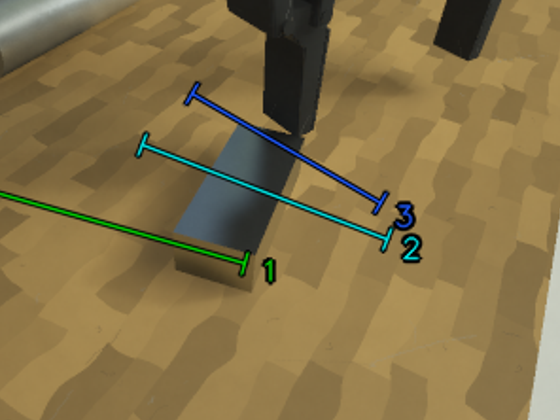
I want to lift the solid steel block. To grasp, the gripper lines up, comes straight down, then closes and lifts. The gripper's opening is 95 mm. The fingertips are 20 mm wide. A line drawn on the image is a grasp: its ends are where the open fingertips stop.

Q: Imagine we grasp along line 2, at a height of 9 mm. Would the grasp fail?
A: No.
